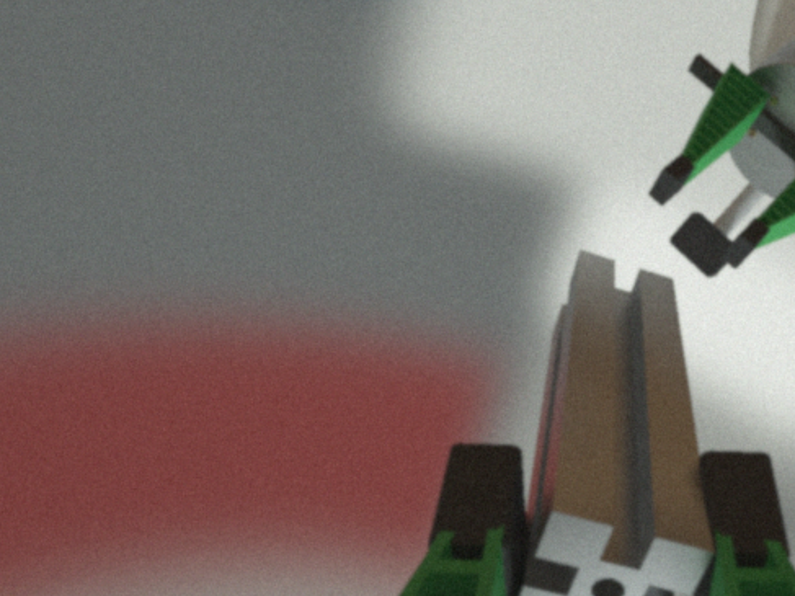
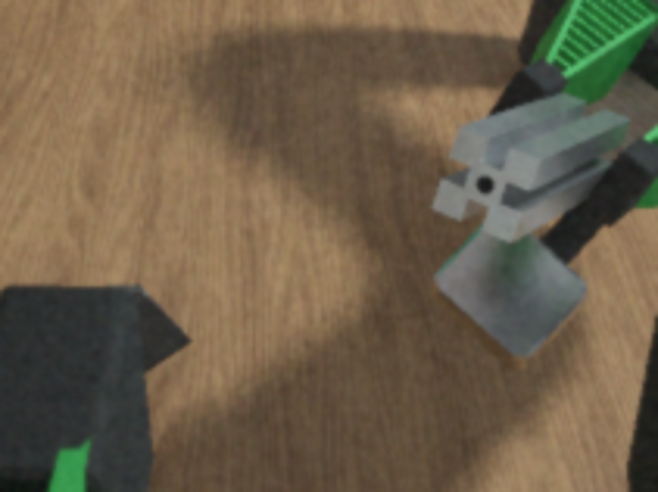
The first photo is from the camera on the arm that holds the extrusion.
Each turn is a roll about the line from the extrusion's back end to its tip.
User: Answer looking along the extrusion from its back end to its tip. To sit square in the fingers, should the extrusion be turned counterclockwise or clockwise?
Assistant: counterclockwise

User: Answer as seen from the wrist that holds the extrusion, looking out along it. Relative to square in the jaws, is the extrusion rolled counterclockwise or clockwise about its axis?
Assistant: clockwise

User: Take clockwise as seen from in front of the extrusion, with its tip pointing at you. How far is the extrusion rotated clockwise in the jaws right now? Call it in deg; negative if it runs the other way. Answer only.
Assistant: -17

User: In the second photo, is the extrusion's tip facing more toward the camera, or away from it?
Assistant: toward
